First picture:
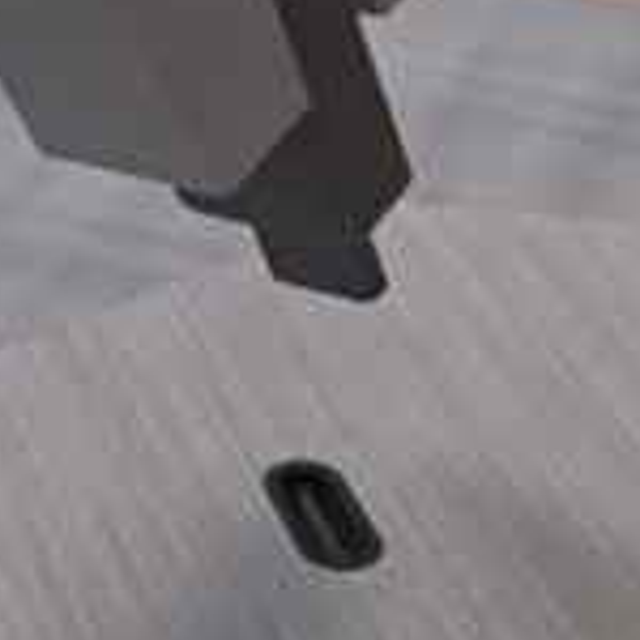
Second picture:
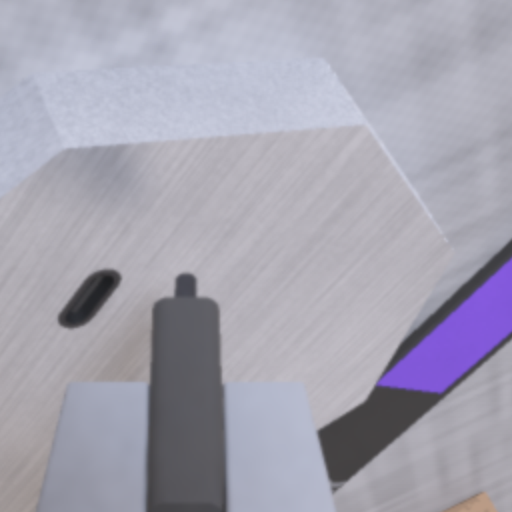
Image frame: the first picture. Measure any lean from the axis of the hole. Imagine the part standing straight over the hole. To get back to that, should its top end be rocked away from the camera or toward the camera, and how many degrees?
Away from the camera, 12 degrees.
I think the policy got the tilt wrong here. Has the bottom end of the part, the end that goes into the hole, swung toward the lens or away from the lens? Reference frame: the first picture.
away
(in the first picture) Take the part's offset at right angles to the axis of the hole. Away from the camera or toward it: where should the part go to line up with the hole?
Toward it
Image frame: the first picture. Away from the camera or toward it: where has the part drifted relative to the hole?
Away from it
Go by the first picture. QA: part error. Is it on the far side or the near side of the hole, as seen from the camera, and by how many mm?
Far side, 11.1 mm
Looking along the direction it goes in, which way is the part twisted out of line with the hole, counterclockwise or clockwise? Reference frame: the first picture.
It's twisted 34° counterclockwise out of line.
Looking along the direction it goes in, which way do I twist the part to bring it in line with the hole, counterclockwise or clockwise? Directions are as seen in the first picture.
Twist it 34° clockwise.
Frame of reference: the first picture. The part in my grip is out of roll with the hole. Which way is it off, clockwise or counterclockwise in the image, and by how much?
Counterclockwise, by 34°.
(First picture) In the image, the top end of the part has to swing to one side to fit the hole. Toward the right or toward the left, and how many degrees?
Toward the right, 20°
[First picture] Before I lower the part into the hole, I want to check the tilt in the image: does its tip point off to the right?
Yes
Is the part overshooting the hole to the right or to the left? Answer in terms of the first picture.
left
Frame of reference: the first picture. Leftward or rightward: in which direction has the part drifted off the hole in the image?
Leftward
